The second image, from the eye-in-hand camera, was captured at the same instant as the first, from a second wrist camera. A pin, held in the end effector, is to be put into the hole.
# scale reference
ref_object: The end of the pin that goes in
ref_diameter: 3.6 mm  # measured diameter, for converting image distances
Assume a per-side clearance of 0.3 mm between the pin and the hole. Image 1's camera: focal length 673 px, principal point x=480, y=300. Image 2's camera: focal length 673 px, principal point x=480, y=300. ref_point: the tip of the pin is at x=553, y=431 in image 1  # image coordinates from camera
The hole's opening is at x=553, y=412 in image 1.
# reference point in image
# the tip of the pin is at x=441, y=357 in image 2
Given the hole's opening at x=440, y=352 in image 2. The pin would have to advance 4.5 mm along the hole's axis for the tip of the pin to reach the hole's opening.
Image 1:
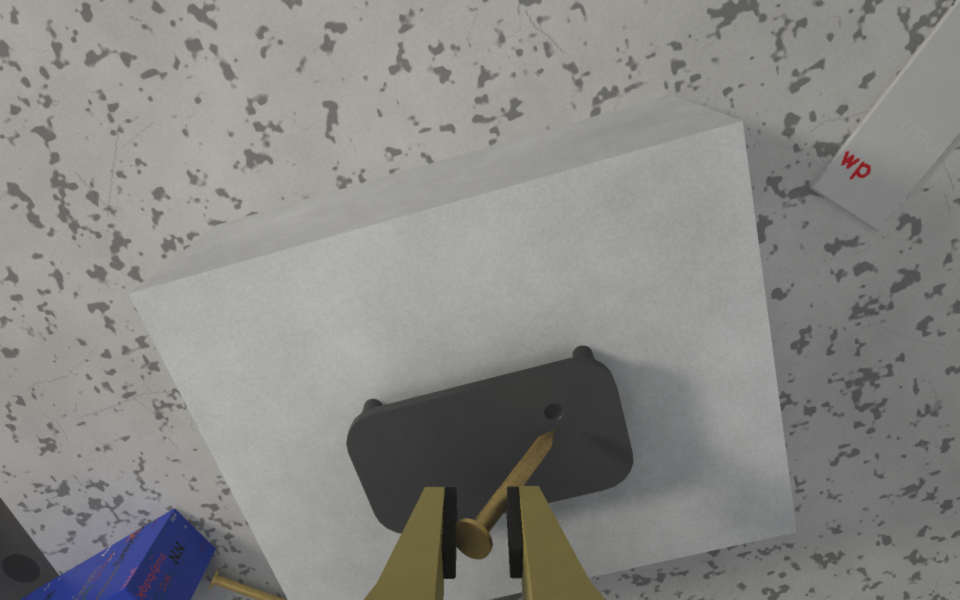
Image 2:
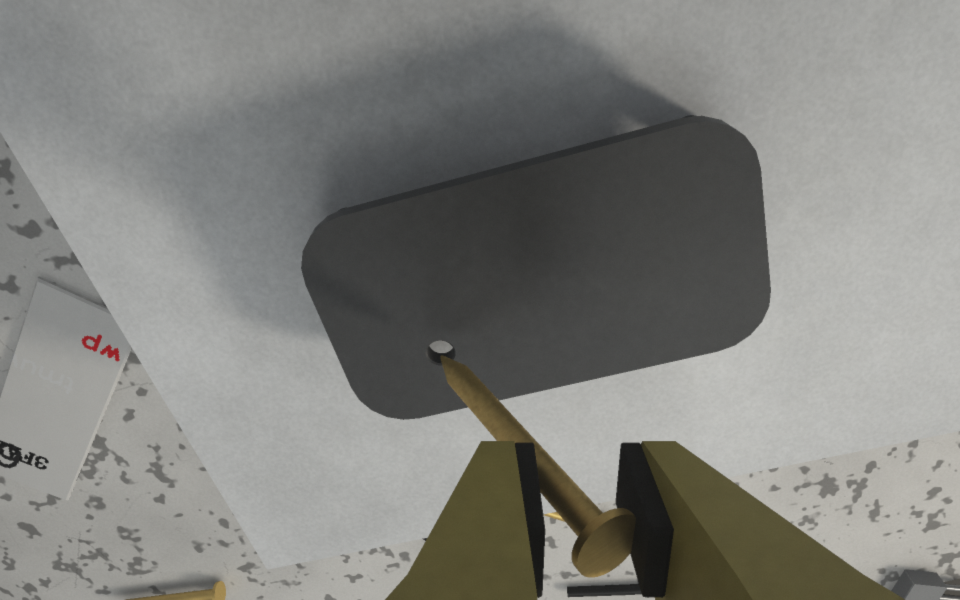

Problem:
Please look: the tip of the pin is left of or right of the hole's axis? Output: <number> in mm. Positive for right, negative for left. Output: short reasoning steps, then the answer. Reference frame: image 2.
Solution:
Tip at x=441, y=357, hole at x=440, y=352
Gap along the axis ≈ 4.5 mm
Pushed straight in, it lands at x=443, y=340
Its miss has a component of 1.7 px right
Scale that way ≈ 6.48 px/mm
Offset = 1.7 / 6.48 = 0.3 mm
Answer: 0.3
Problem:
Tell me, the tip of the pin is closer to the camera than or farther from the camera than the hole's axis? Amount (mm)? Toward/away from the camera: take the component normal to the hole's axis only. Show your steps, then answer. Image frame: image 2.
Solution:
Image 2: tip at x=441, y=357, hole at x=440, y=352
Image 1: tip at x=553, y=431, hole at x=553, y=412
Let g be the gap along the axis, d the offset away from image 2's camera, and s the offset to the right in image 2
s ≈ 0.3 mm
In image 2 it looks 0.6 mm out along the axis: 0.54 g + 0.84 d = 0.6
In image 1 it looks 4.1 mm out along the axis: 0.54 g - 0.8 d - 0.26 s = 4.1
Solving: g = 4.5 mm, d = -2.2 mm
Answer: 2.2 mm closer
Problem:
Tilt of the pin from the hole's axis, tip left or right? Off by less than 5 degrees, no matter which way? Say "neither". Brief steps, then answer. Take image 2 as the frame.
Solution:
Tip at x=441, y=357
30 mm back along its center line: x=555, y=484
If it were straight, that would be at x=428, y=507
The difference has a component of 126.3 px right
At about 9.0 px/mm, that's 126.3 / 9.0 = 14.0 mm
Its back end leans asin(14.0 / 30) = 28° that way, so its tip points left
Answer: left
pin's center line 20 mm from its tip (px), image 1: x=516, y=479
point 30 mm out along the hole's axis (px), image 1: x=570, y=495
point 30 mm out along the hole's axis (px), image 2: x=427, y=492
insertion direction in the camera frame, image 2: [0.00, -0.47, 0.88]
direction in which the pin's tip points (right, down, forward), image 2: [-0.47, -0.42, 0.78]
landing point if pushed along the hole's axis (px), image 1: x=551, y=420
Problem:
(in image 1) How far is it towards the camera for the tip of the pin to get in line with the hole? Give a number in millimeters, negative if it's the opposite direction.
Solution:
2.0
